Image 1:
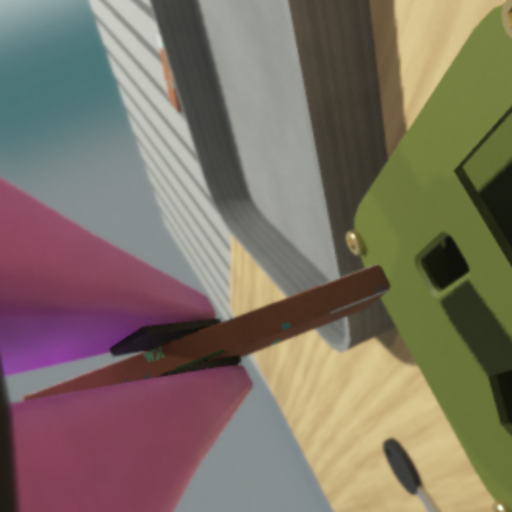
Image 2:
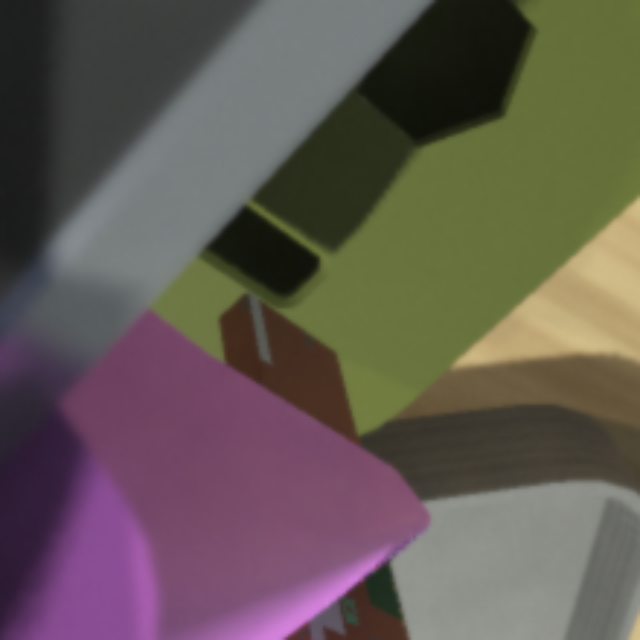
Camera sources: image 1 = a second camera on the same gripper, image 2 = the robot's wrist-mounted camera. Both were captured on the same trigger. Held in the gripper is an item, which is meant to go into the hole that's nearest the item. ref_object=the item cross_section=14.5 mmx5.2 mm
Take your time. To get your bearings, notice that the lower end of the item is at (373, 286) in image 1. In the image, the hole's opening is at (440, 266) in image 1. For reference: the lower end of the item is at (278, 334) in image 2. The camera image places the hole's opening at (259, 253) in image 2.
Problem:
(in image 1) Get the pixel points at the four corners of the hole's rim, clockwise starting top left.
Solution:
(415, 262), (447, 233), (469, 271), (433, 295)

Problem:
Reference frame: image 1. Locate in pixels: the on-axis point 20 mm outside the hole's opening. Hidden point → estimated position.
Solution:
(346, 310)

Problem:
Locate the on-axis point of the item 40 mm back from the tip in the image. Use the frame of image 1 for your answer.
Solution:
(171, 364)

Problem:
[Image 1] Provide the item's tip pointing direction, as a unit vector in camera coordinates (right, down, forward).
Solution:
[0.92, -0.33, 0.22]

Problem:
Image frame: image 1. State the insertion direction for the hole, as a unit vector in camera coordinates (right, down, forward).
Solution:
[0.90, -0.40, 0.17]

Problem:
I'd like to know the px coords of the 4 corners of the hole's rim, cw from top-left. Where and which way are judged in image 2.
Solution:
(227, 193), (329, 266), (287, 306), (184, 239)

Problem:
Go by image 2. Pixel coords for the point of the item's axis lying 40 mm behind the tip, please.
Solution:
(334, 607)

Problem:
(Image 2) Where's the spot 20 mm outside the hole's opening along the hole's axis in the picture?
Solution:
(296, 357)

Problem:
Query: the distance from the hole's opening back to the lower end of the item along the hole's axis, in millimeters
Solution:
12.8 mm

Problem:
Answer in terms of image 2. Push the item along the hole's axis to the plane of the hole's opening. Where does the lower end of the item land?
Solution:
(256, 269)

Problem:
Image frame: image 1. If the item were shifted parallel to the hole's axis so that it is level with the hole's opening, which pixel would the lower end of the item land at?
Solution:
(432, 259)

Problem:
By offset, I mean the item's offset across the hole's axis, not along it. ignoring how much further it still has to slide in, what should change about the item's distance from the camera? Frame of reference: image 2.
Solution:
make it closer

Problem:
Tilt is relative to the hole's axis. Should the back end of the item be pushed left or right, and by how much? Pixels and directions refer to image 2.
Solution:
Right, 5°

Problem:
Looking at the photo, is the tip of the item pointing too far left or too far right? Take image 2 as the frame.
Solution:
It's pointing too far right.

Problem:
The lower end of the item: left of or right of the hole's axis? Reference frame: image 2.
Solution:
left

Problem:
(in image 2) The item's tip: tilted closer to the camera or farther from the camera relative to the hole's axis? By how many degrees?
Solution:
farther, 1°

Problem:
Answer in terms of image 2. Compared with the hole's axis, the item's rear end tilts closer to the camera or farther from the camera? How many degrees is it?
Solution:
closer, 1°

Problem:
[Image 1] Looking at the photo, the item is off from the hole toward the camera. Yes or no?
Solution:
No
